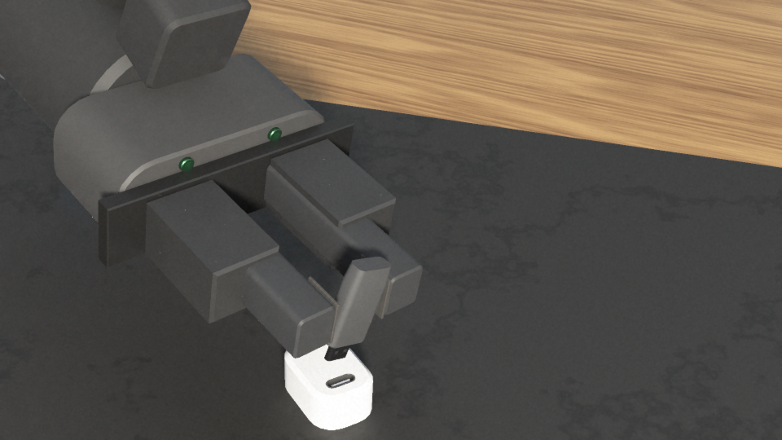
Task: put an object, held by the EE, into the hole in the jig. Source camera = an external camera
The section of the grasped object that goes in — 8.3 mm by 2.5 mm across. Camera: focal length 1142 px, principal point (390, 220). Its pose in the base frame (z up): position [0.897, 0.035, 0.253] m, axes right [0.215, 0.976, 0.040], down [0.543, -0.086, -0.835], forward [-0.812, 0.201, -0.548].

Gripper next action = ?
Tilt the object's top 17 degrees left and 6 degrees toward the camera, pivoting on its lower end. Turn it 10 degrees clockwise, as seen from its top. Move the object 1.9 mm right and 3.5 mm away from the camera. Then slide it straight in.
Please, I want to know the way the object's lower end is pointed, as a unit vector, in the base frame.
[0.04, -0.31, -0.95]
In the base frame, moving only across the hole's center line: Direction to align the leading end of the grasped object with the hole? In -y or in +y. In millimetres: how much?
+y, 2.6 mm
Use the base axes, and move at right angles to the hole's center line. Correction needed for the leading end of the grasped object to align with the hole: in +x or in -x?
-x
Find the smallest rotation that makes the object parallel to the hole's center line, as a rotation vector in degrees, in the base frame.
[18, 2, 0]
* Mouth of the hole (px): (340, 380)
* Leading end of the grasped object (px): (334, 357)
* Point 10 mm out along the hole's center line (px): (341, 356)
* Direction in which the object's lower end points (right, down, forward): [-0.33, 0.84, 0.42]
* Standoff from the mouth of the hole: 12.4 mm
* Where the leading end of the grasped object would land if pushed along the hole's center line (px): (334, 388)
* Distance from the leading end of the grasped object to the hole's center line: 4.0 mm
